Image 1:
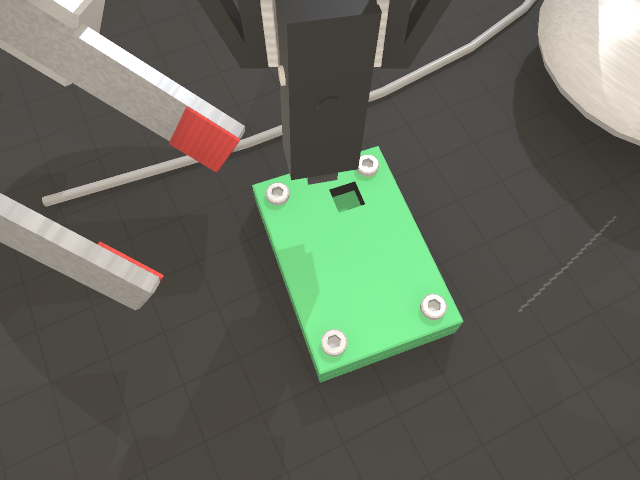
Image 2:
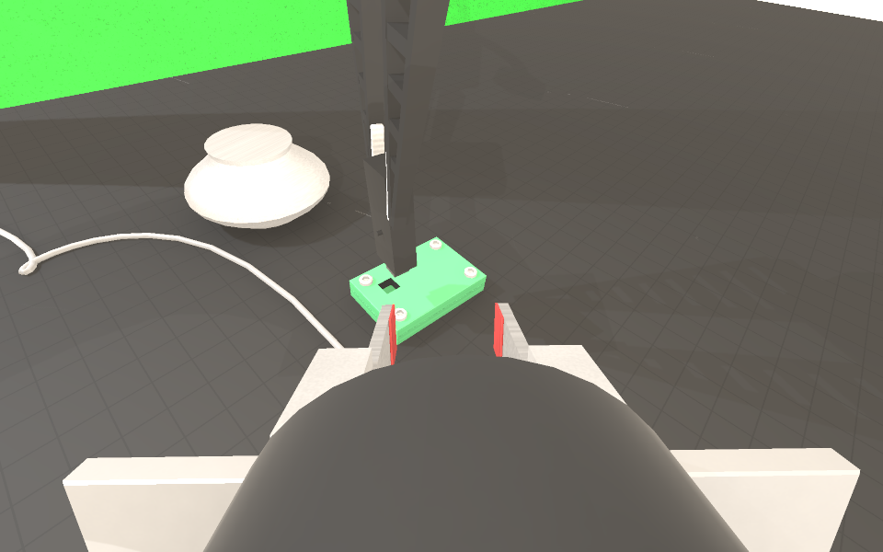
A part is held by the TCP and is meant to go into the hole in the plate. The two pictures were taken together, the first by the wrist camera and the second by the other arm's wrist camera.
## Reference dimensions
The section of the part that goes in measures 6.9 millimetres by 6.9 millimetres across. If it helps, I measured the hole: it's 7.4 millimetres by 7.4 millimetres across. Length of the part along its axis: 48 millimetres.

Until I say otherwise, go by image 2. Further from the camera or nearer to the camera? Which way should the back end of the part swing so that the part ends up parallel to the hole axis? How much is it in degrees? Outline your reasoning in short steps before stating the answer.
Lower end at (397, 269)
10 mm back along its center line: (395, 251)
If it were straight, that would be at (397, 251)
The difference has a component of 0.3 px further from the camera
At about 1.68 px/mm, that's 0.3 / 1.68 = 0.2 mm
Its back end leans asin(0.2 / 10) = 1° that way, so its lower end points nearer to the camera
=> 1° nearer
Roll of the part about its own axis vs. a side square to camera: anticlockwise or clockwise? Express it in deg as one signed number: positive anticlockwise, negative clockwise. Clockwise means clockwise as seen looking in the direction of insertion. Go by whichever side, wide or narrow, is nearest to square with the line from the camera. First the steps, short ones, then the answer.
Across its lower end, its midline runs from (390, 273) to (405, 266)
Square to the camera, that would run from (389, 270) to (406, 269)
So it's rolled about 26° anticlockwise
=> 26
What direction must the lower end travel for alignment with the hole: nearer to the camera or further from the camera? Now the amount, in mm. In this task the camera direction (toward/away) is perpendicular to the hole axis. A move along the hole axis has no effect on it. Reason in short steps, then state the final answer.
Image 2: lower end at (397, 269), hole at (389, 285)
Image 1: lower end at (319, 171), hole at (347, 196)
Let g be the gap along the axis, d the offset away from image 2's camera, and s the offset to the right in image 2
s ≈ 3.8 mm
In image 2 it looks 6.4 mm out along the axis: 0.69 g + 0.72 d - 0.01 s = 6.4
In image 1 it looks -6.9 mm across the axis (right is positive): 0.98 d - 0.2 s = -6.9
Solving: g = 15.9 mm, d = -6.3 mm
=> 6.3 mm further
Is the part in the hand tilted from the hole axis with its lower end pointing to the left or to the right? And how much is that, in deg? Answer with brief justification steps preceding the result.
Lower end at (397, 269)
10 mm back along its center line: (395, 251)
If it were straight, that would be at (397, 251)
The difference has a component of 1.9 px to the left
At about 2.54 px/mm, that's 1.9 / 2.54 = 0.7 mm
Its back end leans asin(0.7 / 10) = 4° that way, so its lower end points to the right
=> 4° right
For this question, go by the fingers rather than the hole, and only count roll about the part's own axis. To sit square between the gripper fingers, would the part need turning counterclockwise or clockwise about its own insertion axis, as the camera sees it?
Clockwise
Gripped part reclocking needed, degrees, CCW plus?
-13°
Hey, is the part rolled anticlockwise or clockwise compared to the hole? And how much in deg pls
7° clockwise
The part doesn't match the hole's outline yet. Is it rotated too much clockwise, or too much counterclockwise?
It's rotated too much clockwise.
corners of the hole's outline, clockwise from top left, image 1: (328, 189), (355, 181), (365, 204), (338, 213)
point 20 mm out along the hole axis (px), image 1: (350, 154)
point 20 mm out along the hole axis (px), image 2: (388, 252)
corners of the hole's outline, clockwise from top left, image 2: (377, 284), (390, 277), (400, 286), (387, 294)
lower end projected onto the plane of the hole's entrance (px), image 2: (397, 295)
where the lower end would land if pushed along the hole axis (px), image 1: (320, 203)
